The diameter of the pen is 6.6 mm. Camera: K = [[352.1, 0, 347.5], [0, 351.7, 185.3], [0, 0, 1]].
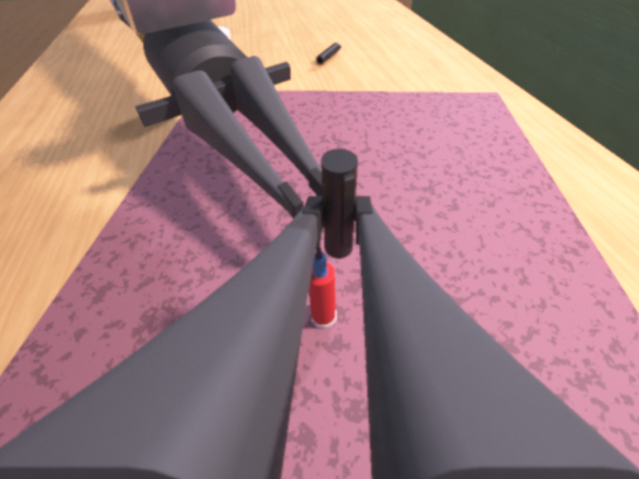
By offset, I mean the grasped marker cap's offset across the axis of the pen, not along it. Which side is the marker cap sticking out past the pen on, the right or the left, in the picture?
right

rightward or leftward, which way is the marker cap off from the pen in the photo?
rightward

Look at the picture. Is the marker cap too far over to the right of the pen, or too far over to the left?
right

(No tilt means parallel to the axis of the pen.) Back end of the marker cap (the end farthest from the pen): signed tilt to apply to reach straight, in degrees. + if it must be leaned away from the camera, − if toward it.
2°

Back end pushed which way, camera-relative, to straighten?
Away from the camera.

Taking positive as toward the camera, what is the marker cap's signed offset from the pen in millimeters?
+2.2 mm

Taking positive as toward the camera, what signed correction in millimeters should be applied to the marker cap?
-2.2 mm
